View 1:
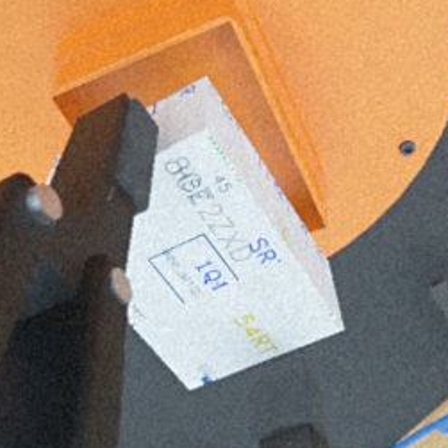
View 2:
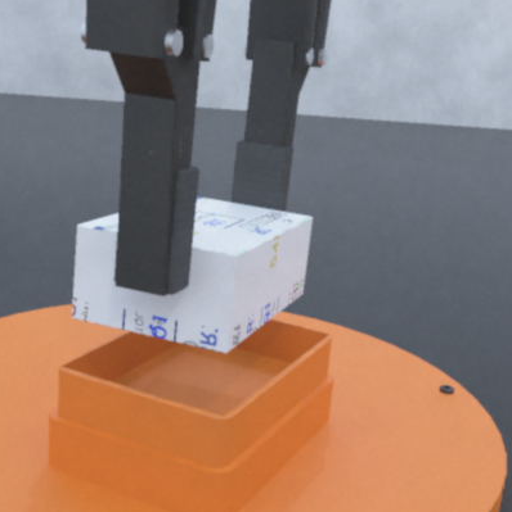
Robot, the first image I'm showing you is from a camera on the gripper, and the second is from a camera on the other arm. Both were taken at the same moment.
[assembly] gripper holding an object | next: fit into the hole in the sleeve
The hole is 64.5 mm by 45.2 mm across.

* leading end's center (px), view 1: (198, 211)
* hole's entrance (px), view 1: (197, 166)
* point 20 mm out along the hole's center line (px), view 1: (198, 217)
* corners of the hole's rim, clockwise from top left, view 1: (51, 97), (230, 20), (326, 227), (172, 279)
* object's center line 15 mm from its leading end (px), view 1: (197, 252)
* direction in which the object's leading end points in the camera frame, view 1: [0.02, -0.52, 0.86]
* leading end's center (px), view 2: (198, 305)
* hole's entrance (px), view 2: (206, 348)
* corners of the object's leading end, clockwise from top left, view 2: (71, 318), (176, 269), (302, 294), (226, 353)
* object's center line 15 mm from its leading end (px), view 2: (203, 249)
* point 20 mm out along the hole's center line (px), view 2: (212, 277)
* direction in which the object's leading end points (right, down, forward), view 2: [-0.12, 0.96, 0.26]
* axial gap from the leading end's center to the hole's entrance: 12.9 mm
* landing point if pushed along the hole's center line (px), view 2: (194, 351)
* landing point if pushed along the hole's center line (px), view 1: (197, 179)
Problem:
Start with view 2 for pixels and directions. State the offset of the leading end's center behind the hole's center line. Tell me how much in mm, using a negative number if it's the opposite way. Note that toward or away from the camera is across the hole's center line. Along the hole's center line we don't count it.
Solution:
-2.3
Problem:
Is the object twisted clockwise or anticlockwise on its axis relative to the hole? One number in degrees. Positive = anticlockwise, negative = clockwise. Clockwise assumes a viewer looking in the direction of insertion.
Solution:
6
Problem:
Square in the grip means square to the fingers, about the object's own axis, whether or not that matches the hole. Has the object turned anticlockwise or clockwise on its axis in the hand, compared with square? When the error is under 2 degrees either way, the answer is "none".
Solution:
none
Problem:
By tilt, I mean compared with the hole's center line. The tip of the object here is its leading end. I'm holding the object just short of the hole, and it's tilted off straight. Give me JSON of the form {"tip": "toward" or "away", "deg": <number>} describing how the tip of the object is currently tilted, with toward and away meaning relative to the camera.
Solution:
{"tip": "toward", "deg": 2}
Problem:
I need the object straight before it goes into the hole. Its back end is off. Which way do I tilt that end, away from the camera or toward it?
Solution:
Toward the camera.
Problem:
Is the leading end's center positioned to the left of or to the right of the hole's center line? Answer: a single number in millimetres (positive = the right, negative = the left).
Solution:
-3.1
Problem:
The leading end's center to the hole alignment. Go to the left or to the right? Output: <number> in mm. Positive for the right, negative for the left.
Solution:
3.1
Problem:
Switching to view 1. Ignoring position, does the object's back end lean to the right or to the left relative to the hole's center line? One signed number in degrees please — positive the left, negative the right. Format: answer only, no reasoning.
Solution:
1
